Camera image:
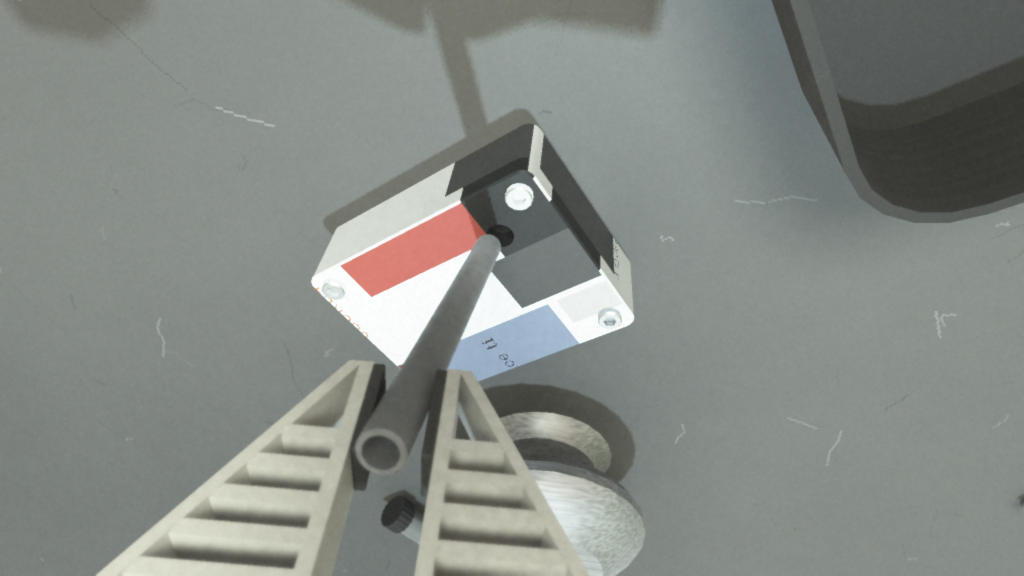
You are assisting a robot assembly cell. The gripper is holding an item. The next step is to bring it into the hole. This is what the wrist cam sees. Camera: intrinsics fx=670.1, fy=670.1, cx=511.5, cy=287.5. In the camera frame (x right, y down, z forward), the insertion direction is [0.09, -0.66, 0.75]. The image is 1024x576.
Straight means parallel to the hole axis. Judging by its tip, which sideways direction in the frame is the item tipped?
Right

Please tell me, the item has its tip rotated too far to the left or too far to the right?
Too far to the right.

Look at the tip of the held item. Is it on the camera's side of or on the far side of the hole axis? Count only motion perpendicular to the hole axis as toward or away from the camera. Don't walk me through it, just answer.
Far side

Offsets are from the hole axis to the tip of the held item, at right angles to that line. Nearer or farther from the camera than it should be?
farther

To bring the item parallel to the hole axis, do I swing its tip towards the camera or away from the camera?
Towards

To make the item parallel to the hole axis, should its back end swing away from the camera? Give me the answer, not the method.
Yes

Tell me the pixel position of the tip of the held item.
(488, 246)

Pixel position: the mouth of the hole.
(500, 236)

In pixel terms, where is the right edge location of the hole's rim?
(513, 238)

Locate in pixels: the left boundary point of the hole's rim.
(486, 233)

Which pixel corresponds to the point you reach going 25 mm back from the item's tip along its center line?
(471, 279)

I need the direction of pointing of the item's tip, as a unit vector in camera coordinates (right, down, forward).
[0.11, -0.32, 0.94]

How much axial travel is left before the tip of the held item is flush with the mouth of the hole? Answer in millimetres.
3.2 mm

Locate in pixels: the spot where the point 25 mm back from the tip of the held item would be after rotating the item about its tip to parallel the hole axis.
(474, 319)

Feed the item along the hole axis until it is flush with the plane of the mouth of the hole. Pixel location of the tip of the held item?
(489, 238)
